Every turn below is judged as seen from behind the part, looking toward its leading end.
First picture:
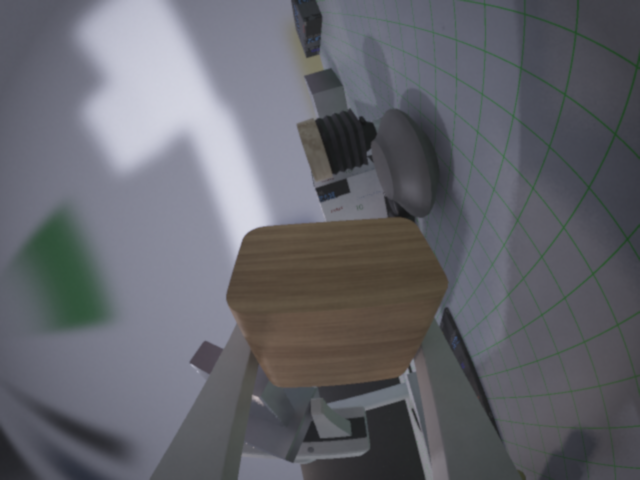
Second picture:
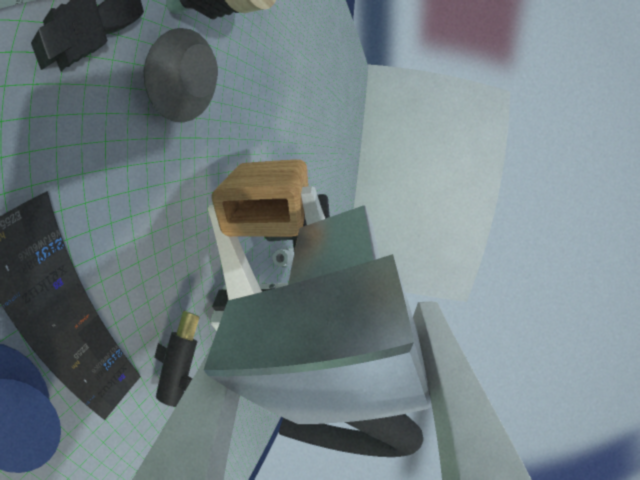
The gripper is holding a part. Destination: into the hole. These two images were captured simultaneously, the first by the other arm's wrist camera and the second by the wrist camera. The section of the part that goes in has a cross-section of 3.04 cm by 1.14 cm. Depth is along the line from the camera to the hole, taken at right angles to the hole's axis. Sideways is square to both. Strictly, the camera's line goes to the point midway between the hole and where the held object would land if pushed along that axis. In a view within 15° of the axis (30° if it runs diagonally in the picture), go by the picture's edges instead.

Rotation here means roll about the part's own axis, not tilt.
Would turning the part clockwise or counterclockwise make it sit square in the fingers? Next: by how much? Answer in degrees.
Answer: clockwise, 22°
